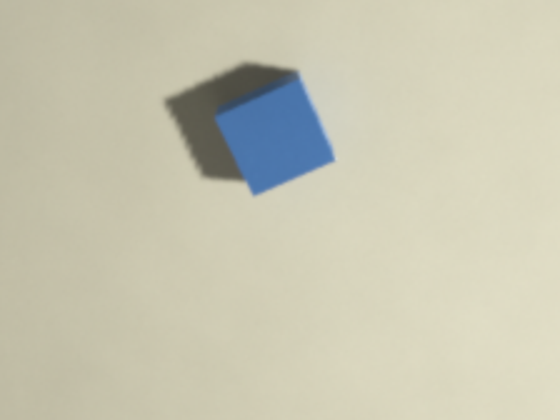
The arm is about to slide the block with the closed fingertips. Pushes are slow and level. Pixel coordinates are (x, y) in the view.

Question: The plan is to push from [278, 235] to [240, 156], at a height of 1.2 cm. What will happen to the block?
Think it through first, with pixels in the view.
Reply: In the view, it goes mostly up.
The center of mass is at [276, 133].
The push's line passes left of the center of mass.
Pushing up, left of the center of mass, turns it clockwise.
Answer: It slides, and turns clockwise by about 35° (seen from above).
